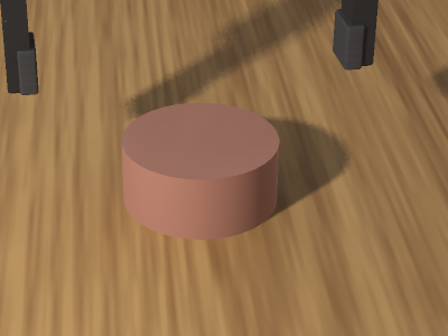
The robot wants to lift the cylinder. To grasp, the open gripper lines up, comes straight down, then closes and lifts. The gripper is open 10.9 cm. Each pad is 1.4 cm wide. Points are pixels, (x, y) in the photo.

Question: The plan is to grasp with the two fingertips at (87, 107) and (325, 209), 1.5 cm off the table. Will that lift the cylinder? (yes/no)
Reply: yes
